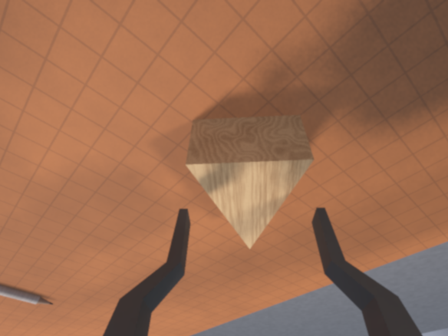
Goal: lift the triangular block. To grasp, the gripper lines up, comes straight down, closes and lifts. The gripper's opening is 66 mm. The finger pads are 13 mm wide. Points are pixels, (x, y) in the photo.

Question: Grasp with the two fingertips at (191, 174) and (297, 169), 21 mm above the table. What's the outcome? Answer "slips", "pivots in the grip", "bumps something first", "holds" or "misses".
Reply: holds
